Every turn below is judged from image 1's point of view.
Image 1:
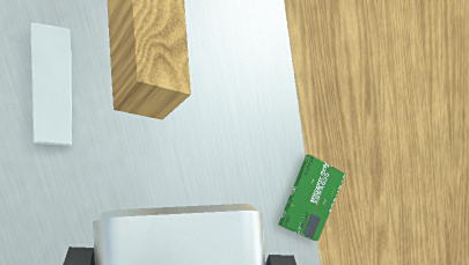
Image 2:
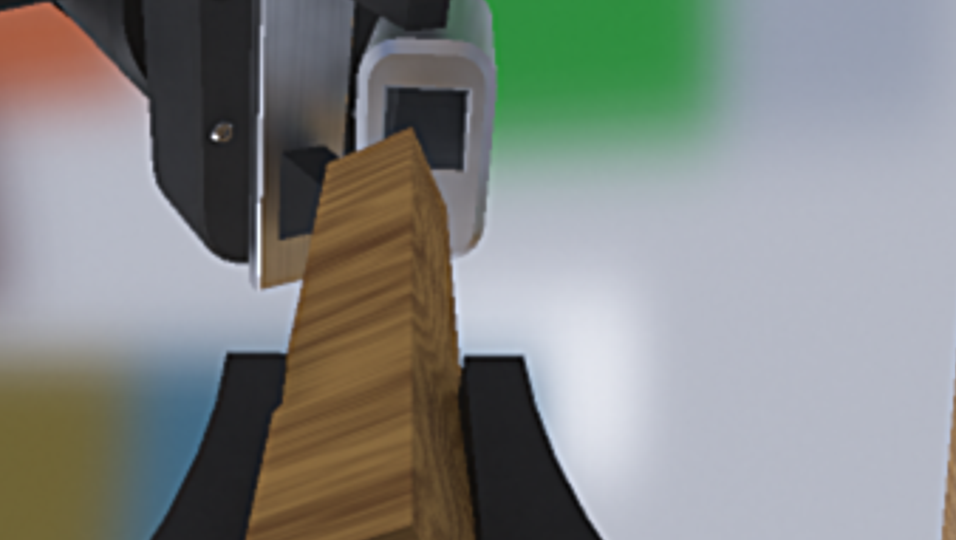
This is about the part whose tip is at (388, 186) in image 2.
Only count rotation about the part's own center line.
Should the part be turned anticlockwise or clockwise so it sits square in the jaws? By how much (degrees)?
Anticlockwise, 26°
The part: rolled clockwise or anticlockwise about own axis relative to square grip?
Clockwise
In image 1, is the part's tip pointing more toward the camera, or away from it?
Toward
